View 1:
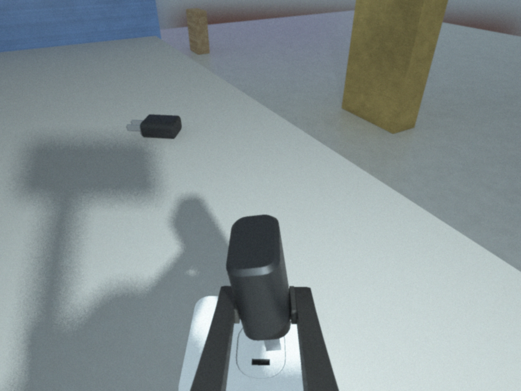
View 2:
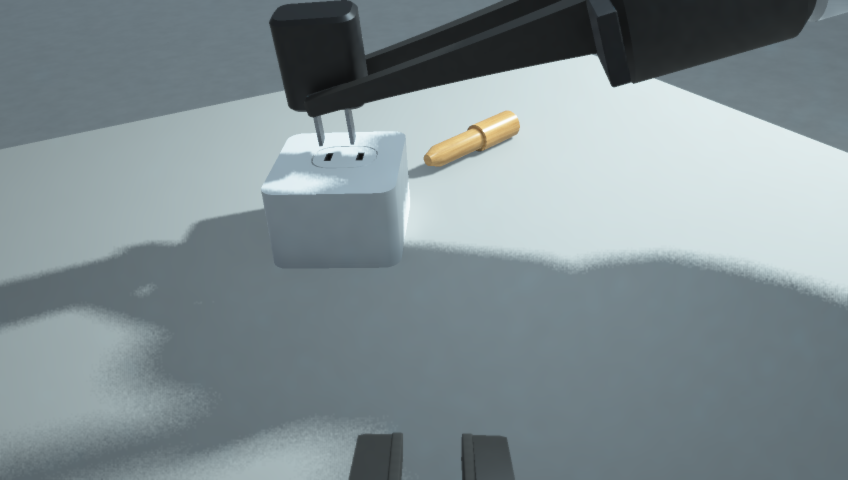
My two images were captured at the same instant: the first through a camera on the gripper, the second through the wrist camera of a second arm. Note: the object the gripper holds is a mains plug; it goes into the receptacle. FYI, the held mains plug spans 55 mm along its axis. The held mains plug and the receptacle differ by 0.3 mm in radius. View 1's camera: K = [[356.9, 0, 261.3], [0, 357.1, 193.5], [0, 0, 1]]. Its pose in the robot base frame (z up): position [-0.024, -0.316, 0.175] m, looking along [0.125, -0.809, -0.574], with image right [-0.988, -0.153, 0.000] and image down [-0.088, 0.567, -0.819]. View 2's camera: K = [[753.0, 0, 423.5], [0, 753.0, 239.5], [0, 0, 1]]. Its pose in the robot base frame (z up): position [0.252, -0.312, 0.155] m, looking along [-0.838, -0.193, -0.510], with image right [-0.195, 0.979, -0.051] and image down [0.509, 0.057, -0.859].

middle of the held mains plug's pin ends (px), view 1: (273, 336)
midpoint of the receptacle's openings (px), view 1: (261, 348)
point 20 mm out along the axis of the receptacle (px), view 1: (260, 319)
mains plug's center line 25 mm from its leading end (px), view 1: (265, 297)
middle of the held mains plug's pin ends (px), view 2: (337, 142)
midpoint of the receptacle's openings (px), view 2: (344, 156)
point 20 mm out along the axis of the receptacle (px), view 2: (338, 109)
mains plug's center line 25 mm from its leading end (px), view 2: (327, 85)
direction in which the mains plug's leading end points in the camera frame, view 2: [0.09, 0.77, 0.63]
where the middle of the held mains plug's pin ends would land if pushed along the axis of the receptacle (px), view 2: (338, 151)
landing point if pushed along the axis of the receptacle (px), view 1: (273, 341)
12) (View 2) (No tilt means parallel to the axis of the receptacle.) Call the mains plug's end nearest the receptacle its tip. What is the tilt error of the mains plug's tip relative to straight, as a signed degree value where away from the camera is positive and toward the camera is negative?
+8°
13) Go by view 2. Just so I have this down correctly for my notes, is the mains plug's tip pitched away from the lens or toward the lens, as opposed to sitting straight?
Away
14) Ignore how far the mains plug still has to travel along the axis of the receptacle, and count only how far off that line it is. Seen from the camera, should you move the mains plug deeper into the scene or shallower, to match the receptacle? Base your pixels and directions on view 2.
Shallower
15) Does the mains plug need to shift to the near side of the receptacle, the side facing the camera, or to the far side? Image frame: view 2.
near
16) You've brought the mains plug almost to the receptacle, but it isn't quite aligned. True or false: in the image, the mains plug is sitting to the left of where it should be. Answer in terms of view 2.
True
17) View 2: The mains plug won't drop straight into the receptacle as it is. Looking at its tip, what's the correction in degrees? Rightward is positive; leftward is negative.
-3°
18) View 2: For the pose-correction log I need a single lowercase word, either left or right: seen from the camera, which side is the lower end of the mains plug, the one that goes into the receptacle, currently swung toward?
right
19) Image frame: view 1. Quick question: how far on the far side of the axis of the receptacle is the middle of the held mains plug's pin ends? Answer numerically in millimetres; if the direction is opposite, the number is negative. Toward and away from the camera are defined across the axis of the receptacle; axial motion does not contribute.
+3.1
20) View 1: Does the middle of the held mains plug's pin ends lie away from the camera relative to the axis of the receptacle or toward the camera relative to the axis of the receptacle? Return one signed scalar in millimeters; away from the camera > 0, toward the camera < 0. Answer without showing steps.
+3.1
